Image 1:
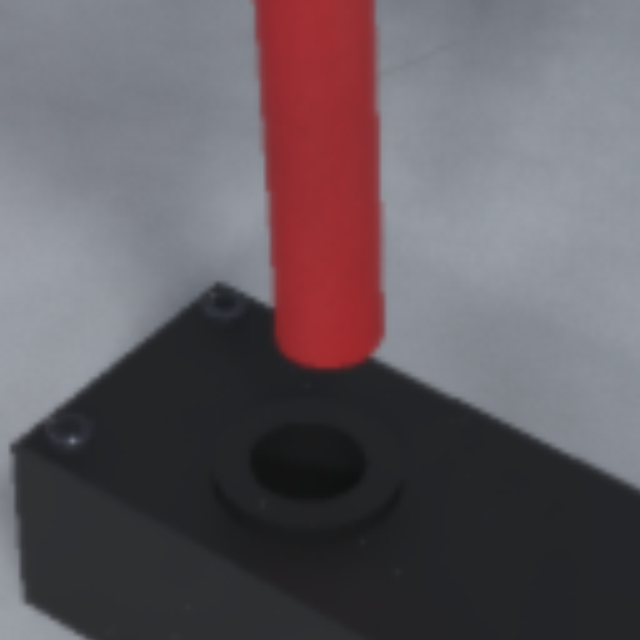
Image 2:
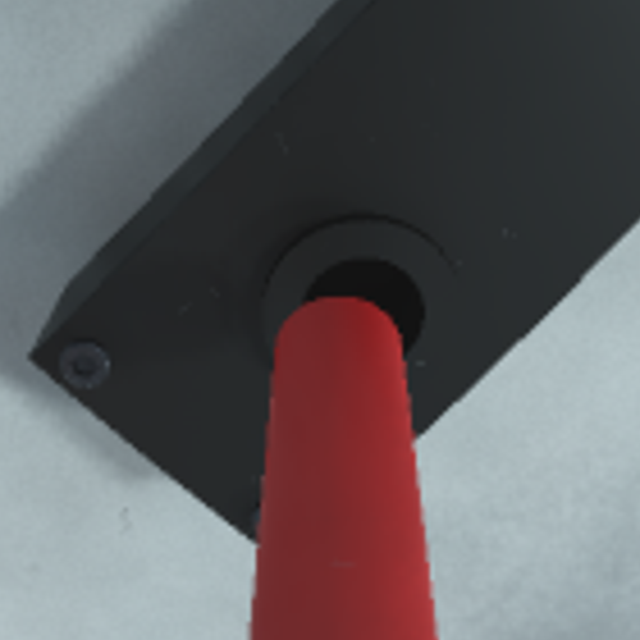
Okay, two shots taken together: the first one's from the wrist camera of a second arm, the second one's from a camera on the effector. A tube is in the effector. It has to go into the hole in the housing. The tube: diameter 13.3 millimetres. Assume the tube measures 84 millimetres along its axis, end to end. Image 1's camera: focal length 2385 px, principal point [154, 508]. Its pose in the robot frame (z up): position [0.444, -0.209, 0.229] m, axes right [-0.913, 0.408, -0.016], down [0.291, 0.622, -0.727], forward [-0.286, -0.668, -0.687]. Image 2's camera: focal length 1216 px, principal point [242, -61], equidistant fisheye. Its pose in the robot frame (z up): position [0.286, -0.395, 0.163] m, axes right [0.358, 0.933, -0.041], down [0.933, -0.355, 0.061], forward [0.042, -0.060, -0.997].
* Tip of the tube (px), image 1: [330, 332]
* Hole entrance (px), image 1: [307, 461]
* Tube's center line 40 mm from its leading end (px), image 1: [316, 48]
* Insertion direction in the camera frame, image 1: [0.02, 0.73, 0.69]
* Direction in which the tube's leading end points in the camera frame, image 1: [0.09, 0.74, 0.67]
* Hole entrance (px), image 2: [362, 315]
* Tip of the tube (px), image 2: [338, 352]
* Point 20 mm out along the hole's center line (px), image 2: [372, 383]
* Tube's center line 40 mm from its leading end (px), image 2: [342, 583]
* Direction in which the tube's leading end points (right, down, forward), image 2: [0.06, -0.13, 0.99]
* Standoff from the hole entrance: 17.7 mm
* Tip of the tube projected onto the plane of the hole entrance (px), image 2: [333, 295]
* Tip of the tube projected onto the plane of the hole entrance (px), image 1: [325, 441]
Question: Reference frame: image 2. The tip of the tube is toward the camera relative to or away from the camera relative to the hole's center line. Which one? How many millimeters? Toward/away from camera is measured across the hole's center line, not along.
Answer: Toward, 3.1 mm
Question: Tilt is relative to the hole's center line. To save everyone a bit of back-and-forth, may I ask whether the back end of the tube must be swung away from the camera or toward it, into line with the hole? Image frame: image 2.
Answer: Toward
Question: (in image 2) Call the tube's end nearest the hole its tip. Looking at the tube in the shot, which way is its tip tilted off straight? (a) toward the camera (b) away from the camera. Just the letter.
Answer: a
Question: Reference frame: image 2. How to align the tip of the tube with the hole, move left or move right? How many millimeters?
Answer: Right, 3.2 mm
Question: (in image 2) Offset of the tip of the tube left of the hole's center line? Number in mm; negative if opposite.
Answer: 3.2
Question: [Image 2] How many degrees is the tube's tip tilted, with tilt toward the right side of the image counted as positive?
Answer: 2°
